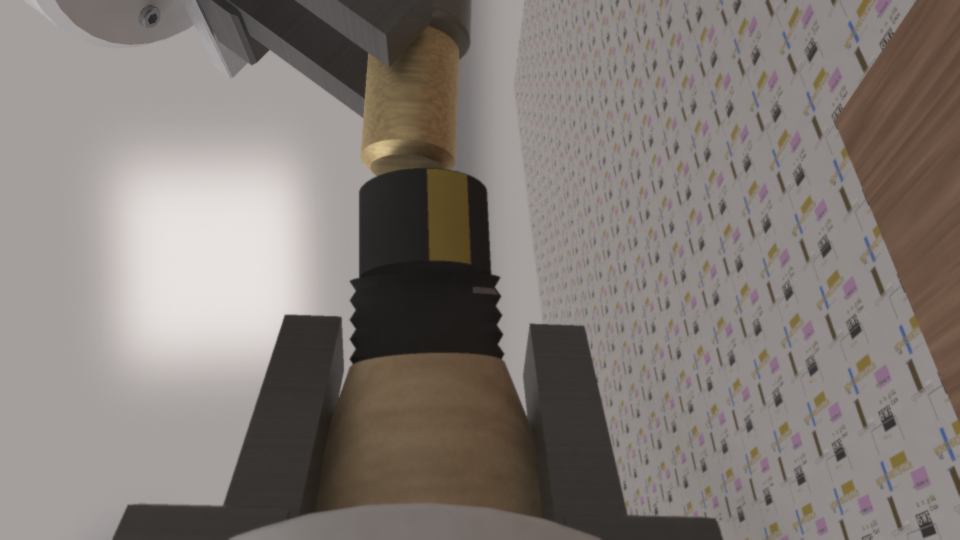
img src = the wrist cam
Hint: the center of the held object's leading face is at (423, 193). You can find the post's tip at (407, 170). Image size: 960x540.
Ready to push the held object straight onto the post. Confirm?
No. Tilt the held object's back end 4° to the left, pivoting on its leading end. Move the held object 0.31 cm to the left and 0.12 cm nearer to the camera. Then slide it straight on.

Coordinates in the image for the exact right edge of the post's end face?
(444, 172)

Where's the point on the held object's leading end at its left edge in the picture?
(358, 193)

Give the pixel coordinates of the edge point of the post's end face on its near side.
(407, 154)

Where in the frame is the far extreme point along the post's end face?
(407, 184)

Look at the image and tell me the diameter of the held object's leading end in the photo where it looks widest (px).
128 px

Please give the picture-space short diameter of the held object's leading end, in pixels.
48 px

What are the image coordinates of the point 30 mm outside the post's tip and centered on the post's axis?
(398, 330)

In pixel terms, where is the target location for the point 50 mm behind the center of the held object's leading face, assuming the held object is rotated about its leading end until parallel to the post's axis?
(409, 474)
